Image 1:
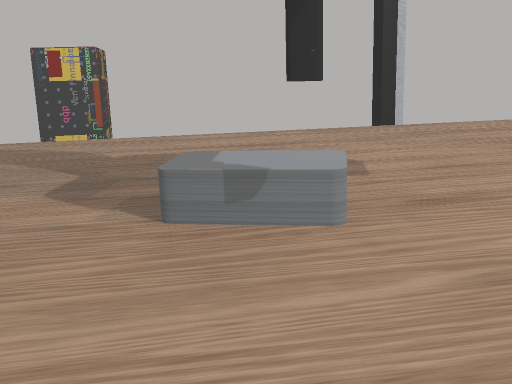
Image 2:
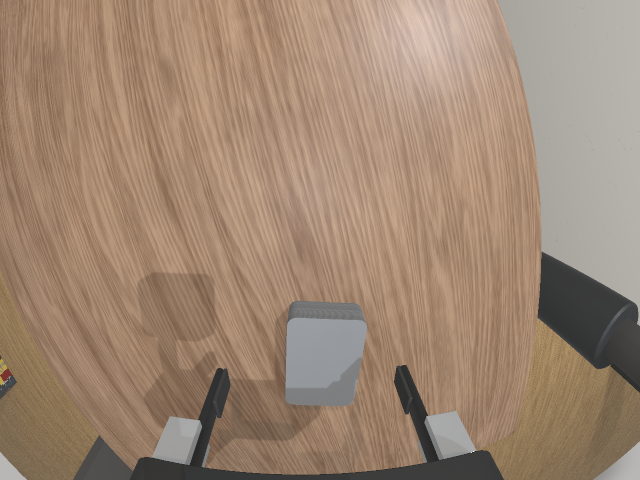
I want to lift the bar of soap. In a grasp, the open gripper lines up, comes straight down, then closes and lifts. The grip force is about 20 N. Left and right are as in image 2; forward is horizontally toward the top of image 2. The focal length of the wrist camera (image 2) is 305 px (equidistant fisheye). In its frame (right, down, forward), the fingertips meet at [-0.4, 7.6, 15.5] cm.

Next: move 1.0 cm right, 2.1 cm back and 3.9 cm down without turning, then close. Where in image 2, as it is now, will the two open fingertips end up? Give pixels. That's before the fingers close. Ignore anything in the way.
[259, 363] and [392, 359]

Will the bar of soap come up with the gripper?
Yes

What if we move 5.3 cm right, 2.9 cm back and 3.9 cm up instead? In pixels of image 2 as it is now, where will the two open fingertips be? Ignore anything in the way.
[326, 465] and [489, 439]

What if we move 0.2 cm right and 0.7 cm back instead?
[234, 385] and [397, 381]

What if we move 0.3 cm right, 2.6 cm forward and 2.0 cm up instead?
[218, 363] and [417, 359]

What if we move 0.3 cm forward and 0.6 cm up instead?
[226, 380] and [398, 377]

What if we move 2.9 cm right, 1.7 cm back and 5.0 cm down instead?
[287, 349] and [413, 343]

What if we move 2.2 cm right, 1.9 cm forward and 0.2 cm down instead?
[264, 350] and [435, 342]

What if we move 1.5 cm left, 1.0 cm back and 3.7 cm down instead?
[222, 350] and [359, 350]

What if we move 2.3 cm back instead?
[235, 403] and [390, 400]
